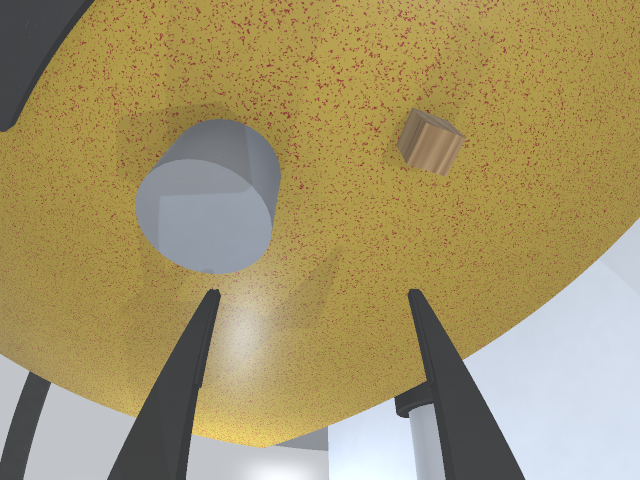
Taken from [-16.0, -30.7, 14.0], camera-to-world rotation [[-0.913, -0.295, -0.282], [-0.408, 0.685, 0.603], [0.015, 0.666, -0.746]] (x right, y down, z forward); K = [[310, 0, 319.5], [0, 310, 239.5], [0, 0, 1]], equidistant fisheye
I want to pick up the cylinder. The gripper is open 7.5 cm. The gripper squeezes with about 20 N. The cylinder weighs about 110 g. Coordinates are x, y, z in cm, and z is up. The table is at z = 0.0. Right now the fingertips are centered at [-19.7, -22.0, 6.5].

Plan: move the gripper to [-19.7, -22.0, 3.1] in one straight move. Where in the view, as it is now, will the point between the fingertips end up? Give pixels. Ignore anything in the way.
[314, 236]

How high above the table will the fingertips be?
3.1 cm

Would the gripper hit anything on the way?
Yes

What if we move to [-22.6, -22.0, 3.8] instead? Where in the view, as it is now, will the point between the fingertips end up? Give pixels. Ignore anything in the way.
[370, 264]

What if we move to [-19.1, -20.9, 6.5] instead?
[291, 304]

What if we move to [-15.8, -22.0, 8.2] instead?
[205, 304]

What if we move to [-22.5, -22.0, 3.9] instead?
[368, 265]

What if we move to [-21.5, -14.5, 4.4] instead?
[292, 342]

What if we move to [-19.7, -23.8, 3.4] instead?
[331, 211]

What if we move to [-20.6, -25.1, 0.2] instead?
[356, 159]

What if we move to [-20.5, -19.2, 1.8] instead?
[308, 258]
